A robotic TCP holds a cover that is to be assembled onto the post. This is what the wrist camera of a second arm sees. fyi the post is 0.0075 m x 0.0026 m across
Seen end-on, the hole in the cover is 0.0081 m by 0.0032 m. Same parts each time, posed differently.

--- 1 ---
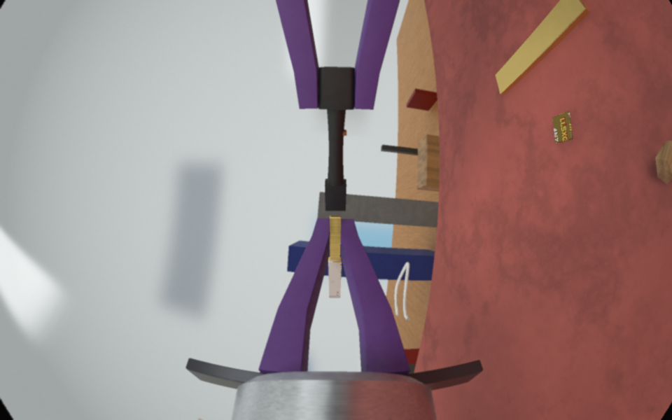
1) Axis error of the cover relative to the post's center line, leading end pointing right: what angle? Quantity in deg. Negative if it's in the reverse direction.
0
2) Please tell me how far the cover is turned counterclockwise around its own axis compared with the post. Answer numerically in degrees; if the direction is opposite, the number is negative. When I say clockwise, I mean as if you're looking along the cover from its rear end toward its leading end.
0
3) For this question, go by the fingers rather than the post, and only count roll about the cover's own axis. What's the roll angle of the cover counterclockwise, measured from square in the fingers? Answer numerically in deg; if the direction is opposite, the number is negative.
0
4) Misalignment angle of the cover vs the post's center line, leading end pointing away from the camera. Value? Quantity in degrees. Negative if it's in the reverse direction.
0
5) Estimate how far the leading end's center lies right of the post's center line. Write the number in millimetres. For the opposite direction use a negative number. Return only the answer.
0.0
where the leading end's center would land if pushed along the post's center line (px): (335, 216)

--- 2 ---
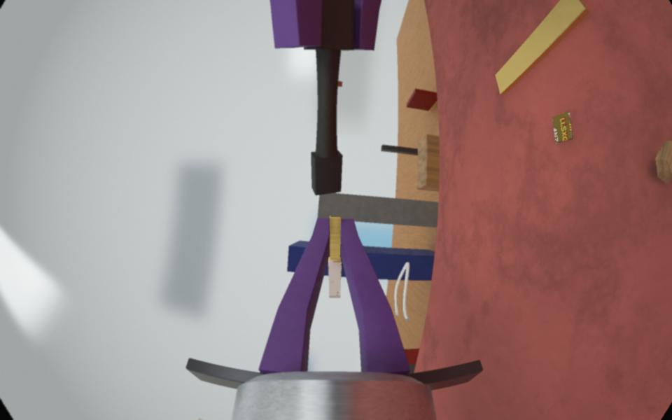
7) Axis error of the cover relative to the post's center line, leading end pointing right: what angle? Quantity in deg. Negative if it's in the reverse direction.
-1
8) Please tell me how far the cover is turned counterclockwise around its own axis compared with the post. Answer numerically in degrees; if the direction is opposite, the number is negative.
18
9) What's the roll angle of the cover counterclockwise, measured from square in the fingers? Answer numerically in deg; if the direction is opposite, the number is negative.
-24
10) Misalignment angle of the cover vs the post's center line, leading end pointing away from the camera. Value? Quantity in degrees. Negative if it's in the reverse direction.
-1
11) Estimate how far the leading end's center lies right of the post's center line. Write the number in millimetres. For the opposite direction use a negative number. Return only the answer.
-5.1
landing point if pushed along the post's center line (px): (327, 244)

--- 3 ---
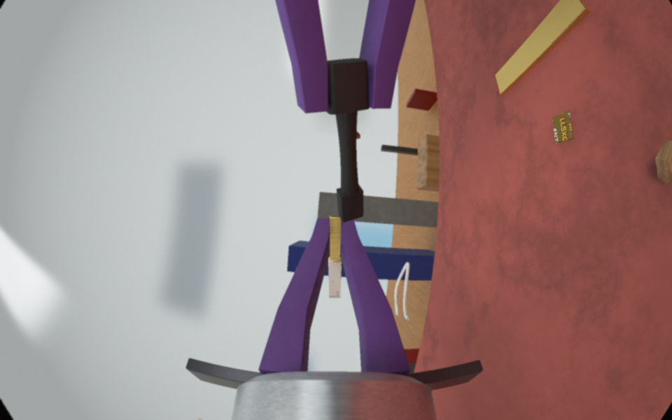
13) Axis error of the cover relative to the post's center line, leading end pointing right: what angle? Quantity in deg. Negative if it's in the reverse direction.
4
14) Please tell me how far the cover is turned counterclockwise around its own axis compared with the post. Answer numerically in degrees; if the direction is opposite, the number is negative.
19
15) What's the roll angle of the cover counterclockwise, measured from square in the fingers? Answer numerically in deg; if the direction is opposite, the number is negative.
0
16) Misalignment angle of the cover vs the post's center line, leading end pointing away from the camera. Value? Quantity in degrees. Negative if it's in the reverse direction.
6
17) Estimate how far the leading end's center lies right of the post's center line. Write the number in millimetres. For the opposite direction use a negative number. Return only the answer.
9.6
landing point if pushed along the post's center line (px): (349, 231)

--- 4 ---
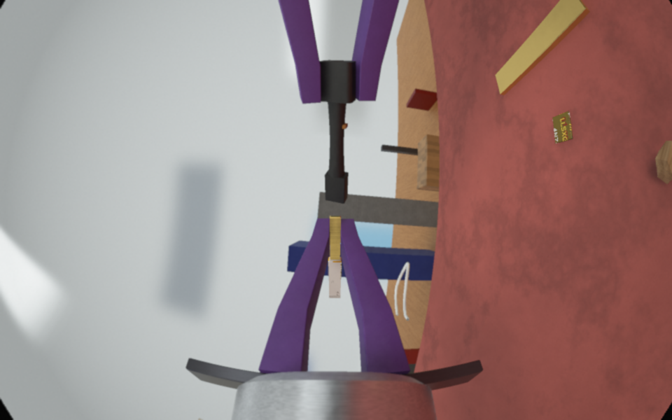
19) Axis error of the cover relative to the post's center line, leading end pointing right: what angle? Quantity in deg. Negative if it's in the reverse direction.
0
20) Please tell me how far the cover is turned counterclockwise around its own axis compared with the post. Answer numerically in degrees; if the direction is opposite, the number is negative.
-18
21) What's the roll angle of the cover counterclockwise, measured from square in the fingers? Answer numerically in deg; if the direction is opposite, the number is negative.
-30
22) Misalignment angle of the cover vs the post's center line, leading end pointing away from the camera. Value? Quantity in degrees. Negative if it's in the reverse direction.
2
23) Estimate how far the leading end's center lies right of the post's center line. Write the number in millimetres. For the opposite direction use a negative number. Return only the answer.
0.6
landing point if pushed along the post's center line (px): (336, 211)

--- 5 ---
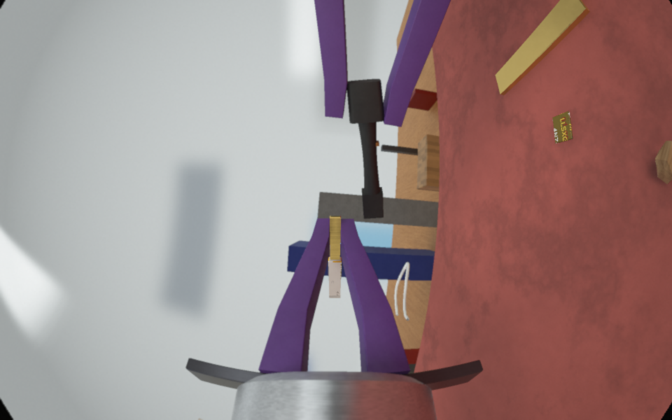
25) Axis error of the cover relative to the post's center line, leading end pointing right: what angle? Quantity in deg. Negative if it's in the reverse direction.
8
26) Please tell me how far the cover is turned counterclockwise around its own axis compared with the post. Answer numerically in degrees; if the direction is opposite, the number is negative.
-4
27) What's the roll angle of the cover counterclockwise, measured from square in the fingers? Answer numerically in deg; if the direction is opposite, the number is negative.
0
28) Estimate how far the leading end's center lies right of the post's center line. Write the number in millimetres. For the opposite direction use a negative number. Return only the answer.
25.2
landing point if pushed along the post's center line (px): (373, 216)

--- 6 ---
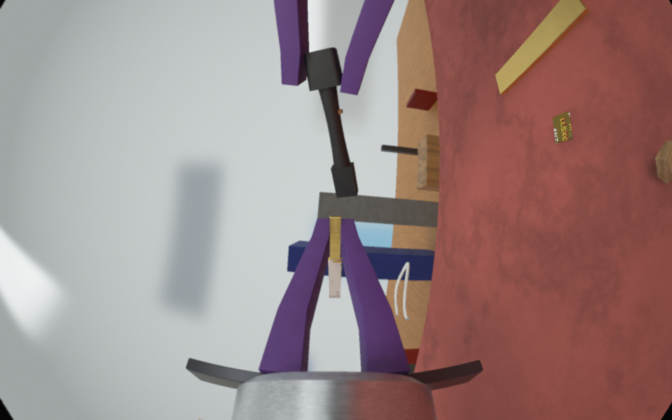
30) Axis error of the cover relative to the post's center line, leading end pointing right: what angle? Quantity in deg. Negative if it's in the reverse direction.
11
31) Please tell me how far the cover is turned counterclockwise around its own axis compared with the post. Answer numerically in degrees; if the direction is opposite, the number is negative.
-9
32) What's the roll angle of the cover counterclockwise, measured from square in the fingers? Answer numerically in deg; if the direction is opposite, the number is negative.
-1
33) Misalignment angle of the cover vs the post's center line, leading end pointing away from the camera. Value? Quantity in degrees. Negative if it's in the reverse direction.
-8
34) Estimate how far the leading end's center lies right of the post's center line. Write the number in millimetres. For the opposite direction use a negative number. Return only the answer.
7.5
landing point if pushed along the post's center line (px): (346, 217)

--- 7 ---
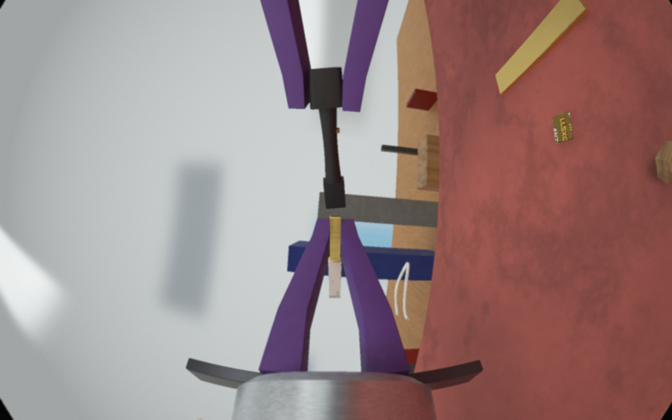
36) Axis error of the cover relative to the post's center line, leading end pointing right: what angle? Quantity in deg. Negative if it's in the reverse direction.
4
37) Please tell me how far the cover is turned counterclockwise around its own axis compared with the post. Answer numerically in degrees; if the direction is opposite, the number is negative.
3
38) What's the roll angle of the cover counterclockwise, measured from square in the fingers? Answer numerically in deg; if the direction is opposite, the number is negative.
11
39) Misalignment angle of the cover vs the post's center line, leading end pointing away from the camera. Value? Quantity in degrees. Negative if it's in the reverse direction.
-1
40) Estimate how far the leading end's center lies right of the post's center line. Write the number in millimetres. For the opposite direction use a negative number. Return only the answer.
0.0
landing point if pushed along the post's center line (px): (335, 213)
